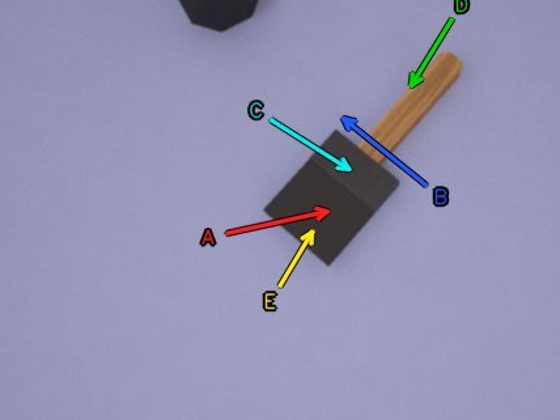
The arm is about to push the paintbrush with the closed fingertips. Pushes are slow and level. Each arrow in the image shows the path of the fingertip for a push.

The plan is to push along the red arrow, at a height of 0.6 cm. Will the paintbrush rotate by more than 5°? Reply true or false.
true
